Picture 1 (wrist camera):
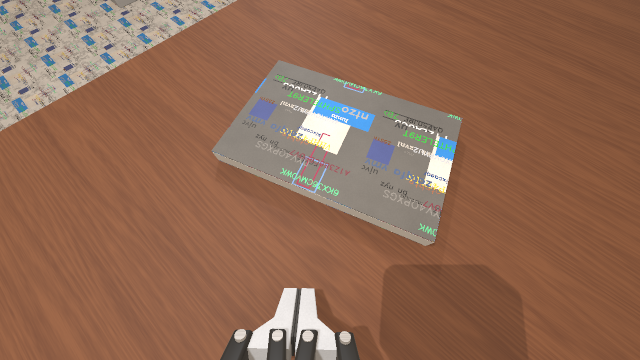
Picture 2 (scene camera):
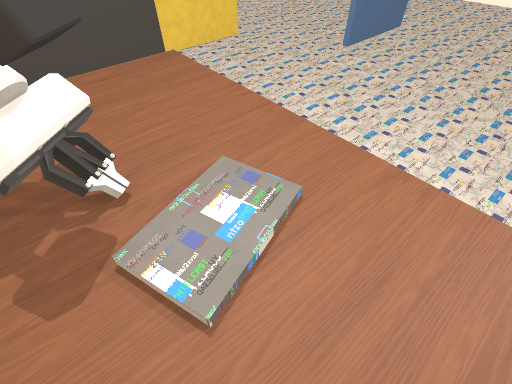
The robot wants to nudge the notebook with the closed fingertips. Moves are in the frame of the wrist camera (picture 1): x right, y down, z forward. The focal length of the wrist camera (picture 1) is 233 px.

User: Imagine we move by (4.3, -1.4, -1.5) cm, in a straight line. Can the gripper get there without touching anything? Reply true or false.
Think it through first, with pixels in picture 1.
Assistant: Path of the gripper's tip: (299, 297) to (389, 283)
Height above the table: 0.9 cm to 2.8 cm
Nothing is in the way.
Answer: true

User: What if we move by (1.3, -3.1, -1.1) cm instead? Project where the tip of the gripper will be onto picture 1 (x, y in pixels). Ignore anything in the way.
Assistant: (325, 243)

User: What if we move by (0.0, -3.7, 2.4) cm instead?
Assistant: (302, 220)
